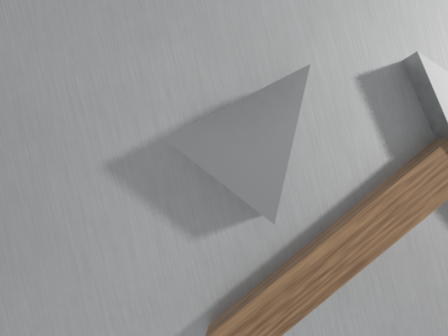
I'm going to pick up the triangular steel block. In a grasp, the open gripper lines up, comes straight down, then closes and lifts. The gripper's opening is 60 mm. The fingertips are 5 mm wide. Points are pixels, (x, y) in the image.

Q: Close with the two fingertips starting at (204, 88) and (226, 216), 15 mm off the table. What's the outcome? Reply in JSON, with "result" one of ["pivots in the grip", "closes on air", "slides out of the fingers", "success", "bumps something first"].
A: {"result": "slides out of the fingers"}
